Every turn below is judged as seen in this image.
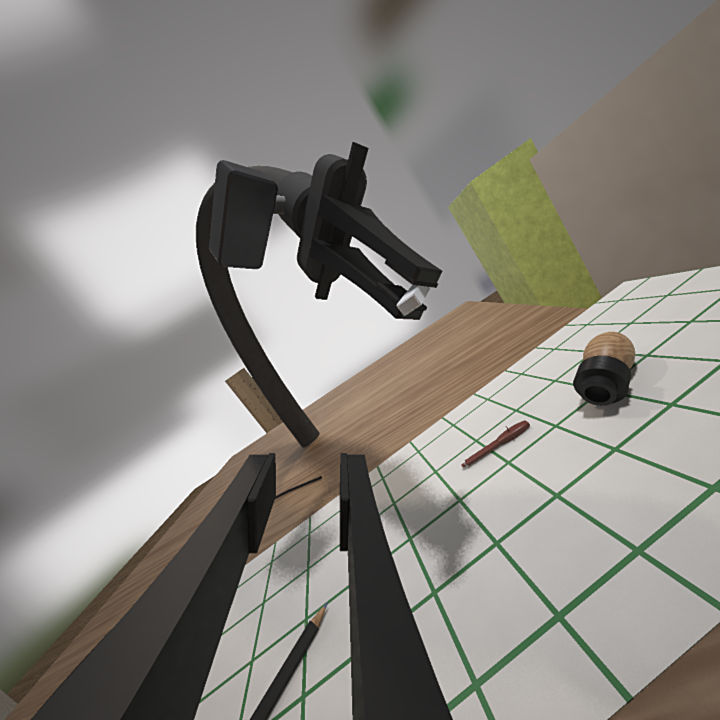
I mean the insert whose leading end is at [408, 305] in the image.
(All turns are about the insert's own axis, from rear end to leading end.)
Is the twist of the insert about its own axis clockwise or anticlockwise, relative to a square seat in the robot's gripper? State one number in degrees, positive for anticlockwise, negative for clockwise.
-31
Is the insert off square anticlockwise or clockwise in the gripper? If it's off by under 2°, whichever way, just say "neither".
Clockwise
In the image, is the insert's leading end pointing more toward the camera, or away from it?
Toward
